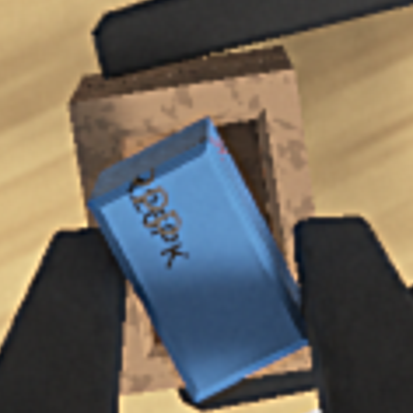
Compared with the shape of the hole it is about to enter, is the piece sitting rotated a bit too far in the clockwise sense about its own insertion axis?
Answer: No

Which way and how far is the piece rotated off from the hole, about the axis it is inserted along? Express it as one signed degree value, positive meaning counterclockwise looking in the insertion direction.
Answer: +19.0°

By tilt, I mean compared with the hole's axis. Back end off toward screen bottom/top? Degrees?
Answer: Toward screen top, 2.3°

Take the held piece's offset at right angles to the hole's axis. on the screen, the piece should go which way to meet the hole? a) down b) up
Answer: a

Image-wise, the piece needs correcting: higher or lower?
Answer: Lower

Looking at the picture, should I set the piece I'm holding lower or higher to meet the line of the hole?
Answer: lower

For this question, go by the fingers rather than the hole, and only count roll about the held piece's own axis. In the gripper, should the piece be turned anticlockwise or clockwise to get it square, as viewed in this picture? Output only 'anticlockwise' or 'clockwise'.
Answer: clockwise
